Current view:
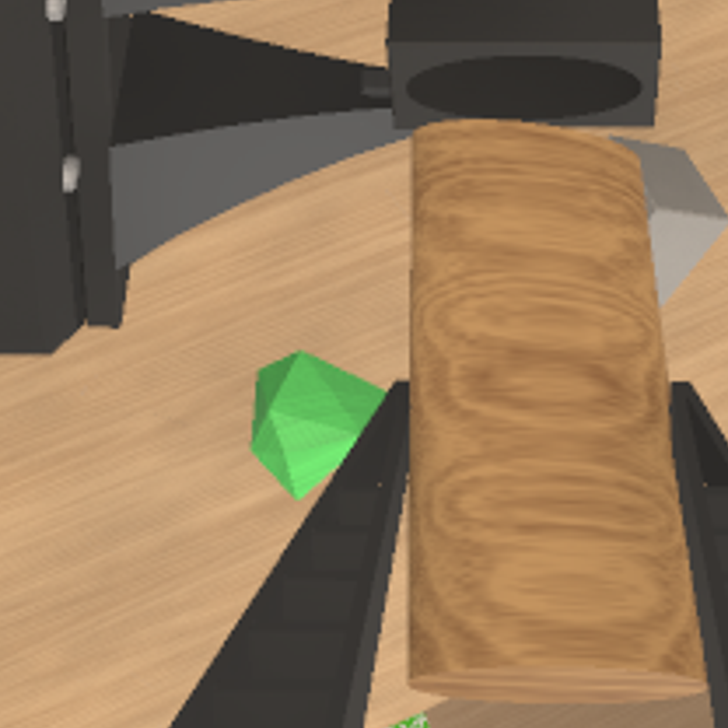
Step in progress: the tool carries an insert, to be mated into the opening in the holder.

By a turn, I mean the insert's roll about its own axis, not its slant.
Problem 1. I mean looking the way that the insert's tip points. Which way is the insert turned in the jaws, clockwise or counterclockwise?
Clockwise
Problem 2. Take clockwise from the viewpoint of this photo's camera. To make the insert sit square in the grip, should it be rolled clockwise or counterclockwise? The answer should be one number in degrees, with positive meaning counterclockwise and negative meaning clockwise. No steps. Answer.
+16.6
